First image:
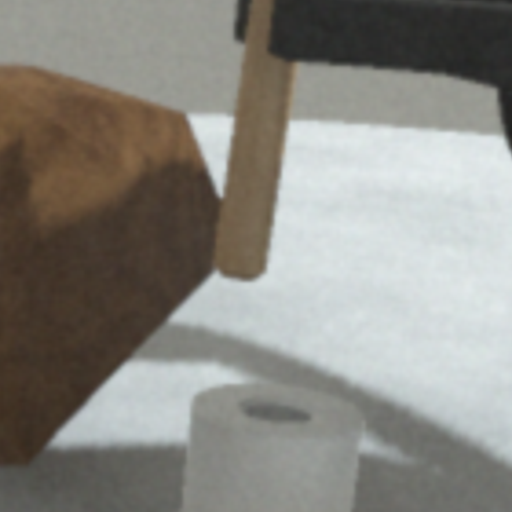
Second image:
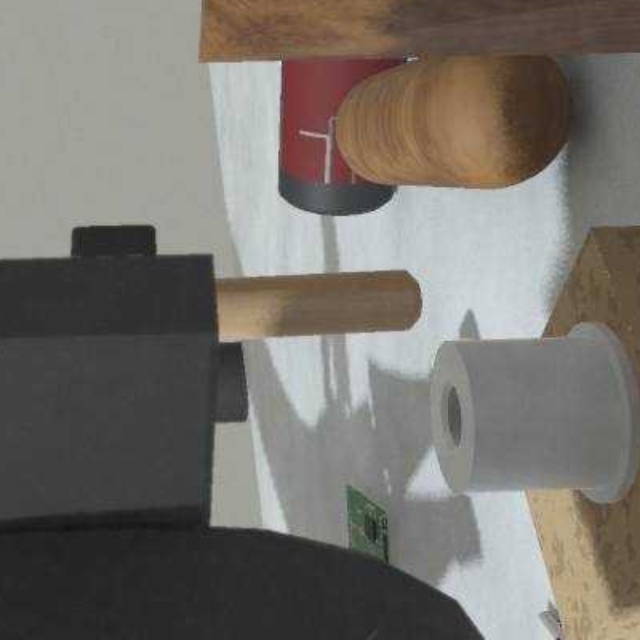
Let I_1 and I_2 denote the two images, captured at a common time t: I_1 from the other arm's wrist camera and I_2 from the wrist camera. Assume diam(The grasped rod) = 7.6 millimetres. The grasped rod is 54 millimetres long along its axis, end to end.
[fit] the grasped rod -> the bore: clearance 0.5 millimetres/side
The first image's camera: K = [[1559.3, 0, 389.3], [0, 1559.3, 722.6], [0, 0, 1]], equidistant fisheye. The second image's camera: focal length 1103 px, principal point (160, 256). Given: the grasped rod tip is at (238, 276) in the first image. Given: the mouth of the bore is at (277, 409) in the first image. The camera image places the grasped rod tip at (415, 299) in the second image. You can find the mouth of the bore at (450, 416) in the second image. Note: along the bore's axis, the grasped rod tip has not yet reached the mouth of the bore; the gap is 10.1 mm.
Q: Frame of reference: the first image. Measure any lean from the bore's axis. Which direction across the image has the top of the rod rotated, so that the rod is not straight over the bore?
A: Right

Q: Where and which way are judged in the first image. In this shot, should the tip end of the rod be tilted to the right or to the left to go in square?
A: It should be tilted to the right.

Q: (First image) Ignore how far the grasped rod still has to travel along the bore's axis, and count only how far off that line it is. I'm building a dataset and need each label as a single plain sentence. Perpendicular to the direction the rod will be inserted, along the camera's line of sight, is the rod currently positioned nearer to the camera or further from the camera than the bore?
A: It is positioned further from the camera.

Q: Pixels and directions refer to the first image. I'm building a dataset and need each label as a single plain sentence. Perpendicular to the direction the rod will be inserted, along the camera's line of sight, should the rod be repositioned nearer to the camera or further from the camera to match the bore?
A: It should be repositioned nearer to the camera.
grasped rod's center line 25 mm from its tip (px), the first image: (264, 100)
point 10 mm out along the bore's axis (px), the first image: (286, 332)
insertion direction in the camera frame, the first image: [-0.13, 0.87, 0.48]
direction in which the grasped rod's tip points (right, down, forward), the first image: [-0.17, 0.88, 0.45]
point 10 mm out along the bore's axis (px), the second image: (381, 418)
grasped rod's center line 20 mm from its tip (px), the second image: (254, 307)
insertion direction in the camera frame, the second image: [1.00, -0.03, 0.03]
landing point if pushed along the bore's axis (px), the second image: (496, 296)
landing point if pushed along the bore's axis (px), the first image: (231, 345)

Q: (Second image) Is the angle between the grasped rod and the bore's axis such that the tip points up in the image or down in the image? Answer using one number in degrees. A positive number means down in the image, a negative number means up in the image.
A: -1
